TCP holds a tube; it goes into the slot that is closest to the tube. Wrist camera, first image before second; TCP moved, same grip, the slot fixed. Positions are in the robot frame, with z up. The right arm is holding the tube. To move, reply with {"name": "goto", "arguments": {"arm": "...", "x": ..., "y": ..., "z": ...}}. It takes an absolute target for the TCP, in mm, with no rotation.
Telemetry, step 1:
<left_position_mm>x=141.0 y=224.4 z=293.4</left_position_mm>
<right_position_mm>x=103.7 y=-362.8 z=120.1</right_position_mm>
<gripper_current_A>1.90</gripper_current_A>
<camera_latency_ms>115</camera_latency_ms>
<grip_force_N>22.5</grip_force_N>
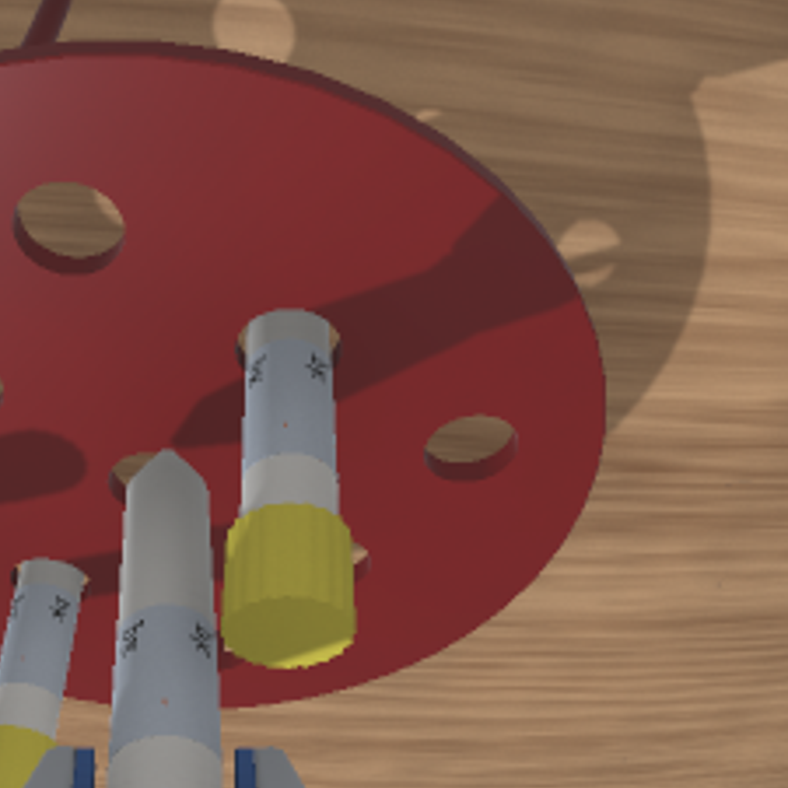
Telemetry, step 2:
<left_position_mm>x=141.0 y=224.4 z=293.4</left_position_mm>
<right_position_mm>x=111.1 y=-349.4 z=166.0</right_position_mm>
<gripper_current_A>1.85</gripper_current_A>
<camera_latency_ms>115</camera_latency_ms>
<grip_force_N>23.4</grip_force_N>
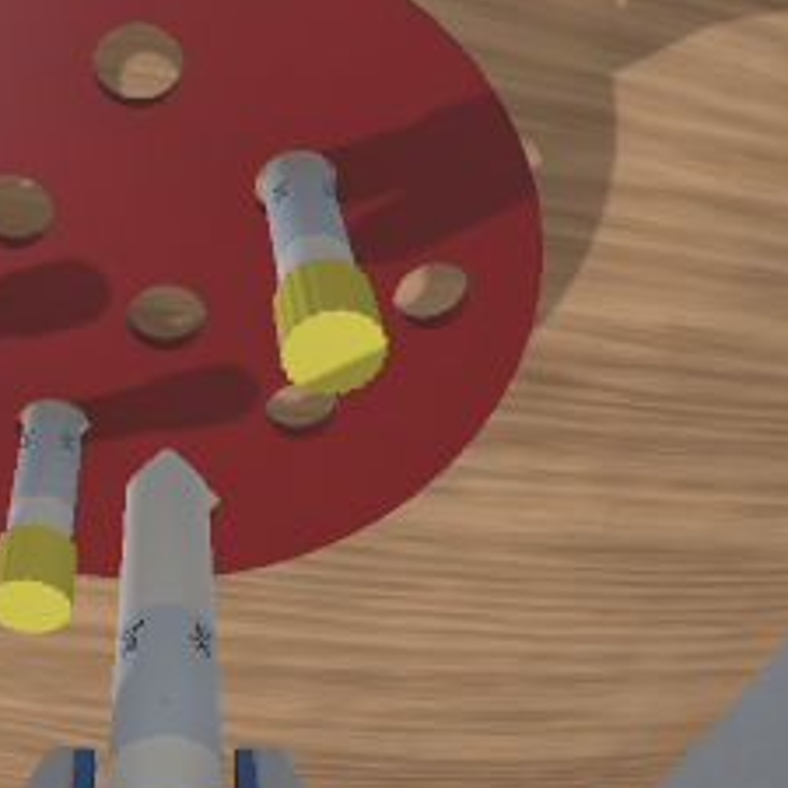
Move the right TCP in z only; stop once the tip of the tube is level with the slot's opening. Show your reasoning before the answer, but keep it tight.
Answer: Now at x=111.1 y=-349.4 z=166.0
Move by x=0.0 y=0.0 z=-47.2
x: 111.1 + 0.0 = 111.1
y: -349.4 + 0.0 = -349.4
z: 166.0 - 47.2 = 118.8
Answer: {"name": "goto", "arguments": {"arm": "right", "x": 111.1, "y": -349.4, "z": 118.8}}
